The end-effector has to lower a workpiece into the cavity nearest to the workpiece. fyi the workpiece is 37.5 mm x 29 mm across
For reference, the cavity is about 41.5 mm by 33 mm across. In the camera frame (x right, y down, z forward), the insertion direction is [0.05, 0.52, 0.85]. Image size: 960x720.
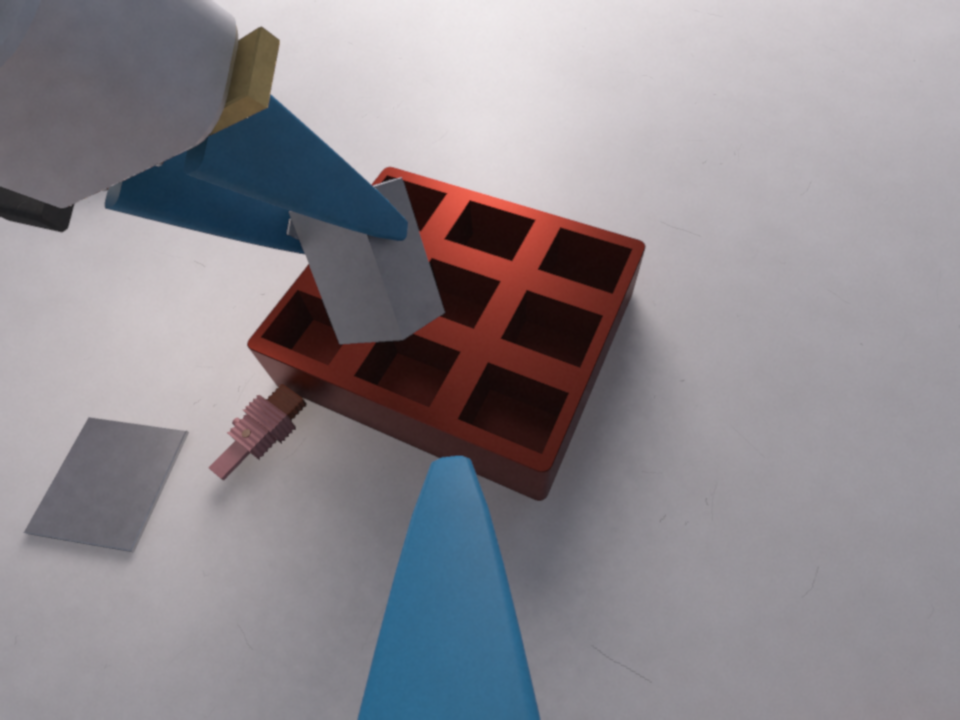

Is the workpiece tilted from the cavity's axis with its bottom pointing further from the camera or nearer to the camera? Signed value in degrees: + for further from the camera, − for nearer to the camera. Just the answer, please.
-40
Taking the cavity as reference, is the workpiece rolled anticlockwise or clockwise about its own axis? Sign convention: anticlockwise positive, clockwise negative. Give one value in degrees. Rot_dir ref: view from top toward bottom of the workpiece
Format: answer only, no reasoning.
-1
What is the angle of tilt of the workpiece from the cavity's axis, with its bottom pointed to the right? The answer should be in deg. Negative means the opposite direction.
+1
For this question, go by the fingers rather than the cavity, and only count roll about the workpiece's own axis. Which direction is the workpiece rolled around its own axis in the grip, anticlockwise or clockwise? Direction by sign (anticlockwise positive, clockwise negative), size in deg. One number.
0
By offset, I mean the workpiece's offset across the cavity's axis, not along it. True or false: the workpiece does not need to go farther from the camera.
False
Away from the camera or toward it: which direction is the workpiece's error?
Toward the camera.
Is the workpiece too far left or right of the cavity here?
left
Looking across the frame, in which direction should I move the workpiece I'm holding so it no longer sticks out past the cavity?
To the right.
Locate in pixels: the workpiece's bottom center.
(392, 328)
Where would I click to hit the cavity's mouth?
(407, 363)
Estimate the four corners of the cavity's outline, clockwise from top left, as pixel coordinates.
(387, 323), (460, 351), (429, 407), (353, 376)
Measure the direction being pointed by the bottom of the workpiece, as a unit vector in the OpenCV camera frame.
[0.27, 0.91, 0.32]
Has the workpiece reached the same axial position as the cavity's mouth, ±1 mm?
no
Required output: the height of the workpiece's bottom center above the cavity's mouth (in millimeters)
33.8 mm
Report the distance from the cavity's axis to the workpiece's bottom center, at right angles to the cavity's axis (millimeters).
2.6 mm
